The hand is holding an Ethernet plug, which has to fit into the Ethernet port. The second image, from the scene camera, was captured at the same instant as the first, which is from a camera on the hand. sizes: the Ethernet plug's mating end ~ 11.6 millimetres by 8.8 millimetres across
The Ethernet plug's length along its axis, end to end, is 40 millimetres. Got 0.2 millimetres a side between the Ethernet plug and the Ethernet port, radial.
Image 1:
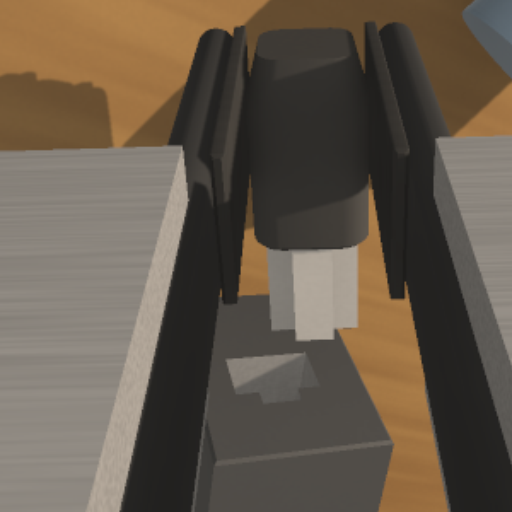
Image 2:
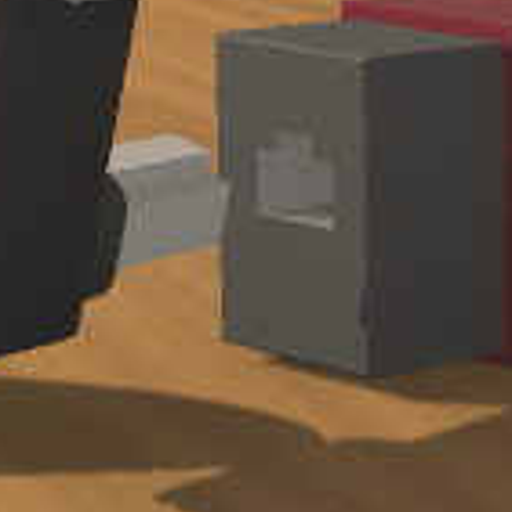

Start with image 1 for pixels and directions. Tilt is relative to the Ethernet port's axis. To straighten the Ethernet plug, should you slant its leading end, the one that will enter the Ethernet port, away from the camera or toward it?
toward
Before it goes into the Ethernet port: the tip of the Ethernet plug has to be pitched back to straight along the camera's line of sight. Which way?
Toward the lens
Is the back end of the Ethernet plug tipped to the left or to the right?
left
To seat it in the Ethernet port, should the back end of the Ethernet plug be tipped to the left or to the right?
right
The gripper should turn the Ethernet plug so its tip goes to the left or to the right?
So the tip goes to the left.
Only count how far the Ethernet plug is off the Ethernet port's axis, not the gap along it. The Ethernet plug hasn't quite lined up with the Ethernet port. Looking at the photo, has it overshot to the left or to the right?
It has overshot to the right.
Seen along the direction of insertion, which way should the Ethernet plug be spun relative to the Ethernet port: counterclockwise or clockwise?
It should be spun counterclockwise.
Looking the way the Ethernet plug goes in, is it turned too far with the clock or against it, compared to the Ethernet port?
With it
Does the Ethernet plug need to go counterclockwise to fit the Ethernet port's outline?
Yes
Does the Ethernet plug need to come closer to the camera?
Yes.
